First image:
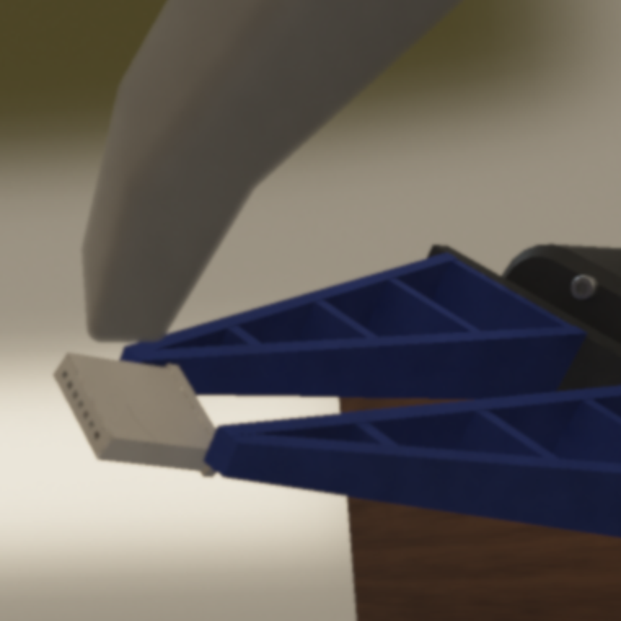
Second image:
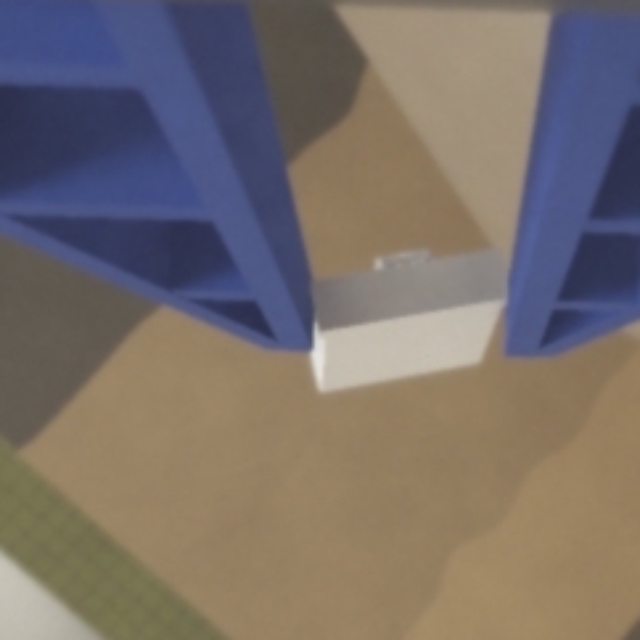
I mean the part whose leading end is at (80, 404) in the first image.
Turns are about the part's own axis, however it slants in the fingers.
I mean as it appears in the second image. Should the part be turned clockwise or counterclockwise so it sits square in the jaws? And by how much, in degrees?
Clockwise, 14°
